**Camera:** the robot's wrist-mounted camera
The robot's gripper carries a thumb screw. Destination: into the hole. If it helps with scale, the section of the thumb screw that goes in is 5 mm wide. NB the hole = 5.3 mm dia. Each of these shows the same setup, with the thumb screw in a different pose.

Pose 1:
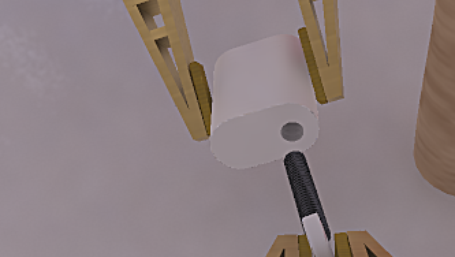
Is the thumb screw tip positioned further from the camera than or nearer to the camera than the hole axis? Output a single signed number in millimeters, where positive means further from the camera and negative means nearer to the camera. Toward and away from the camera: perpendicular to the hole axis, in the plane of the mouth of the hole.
0.0
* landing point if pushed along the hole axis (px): (292, 131)
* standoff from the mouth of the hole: 11.2 mm

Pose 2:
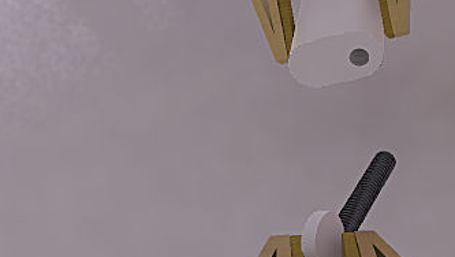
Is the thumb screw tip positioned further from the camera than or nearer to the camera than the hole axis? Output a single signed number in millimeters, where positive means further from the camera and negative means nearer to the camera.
-4.0
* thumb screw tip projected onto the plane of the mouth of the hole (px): (390, 45)
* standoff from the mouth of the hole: 51.4 mm

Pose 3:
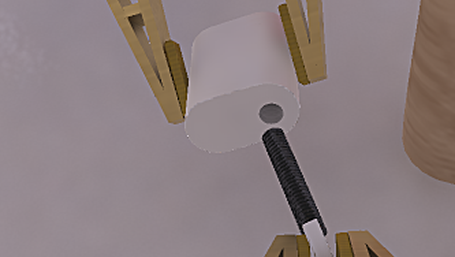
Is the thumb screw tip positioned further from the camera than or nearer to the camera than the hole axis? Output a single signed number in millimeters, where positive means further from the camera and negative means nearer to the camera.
1.2
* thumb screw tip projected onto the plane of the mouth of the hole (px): (271, 118)
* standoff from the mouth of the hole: 6.4 mm

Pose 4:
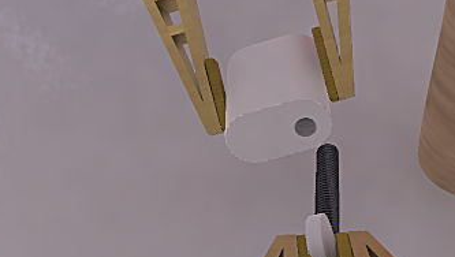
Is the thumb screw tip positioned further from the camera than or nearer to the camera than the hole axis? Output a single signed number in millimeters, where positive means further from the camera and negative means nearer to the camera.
-3.6
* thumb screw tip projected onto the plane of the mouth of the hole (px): (322, 112)
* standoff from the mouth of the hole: 16.8 mm
